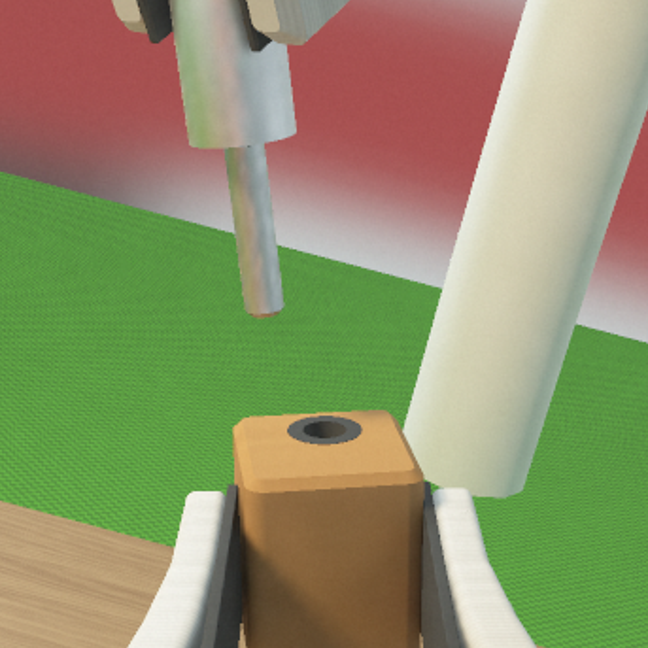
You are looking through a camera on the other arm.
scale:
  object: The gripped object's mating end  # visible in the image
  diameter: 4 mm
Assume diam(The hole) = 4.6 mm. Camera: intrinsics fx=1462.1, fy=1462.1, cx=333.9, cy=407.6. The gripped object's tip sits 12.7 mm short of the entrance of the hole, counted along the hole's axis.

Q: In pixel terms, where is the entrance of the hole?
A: (324, 430)

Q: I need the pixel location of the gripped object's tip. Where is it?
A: (265, 313)

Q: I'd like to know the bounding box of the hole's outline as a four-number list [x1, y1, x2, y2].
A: [302, 421, 346, 438]

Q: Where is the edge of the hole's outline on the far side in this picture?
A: (324, 421)

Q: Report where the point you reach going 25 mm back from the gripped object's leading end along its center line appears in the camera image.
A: (233, 64)

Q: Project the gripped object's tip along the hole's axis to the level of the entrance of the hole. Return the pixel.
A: (268, 429)

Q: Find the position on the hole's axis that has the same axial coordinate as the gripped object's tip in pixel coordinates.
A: (324, 314)

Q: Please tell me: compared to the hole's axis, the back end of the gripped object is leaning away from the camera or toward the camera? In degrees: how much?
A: away, 1.7 degrees

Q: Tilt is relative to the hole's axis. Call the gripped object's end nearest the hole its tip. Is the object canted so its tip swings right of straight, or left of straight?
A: Right
